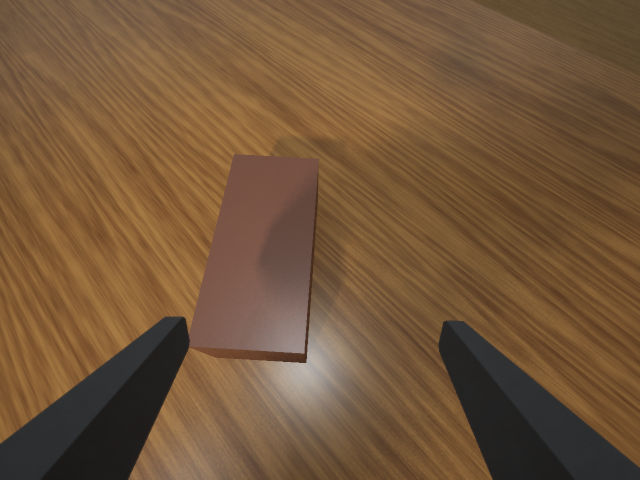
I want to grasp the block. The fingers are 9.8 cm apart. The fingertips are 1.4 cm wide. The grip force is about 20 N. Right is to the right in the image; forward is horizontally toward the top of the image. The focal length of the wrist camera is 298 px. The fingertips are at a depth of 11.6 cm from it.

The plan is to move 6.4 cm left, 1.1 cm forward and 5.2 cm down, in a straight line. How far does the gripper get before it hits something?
About 7.1 cm
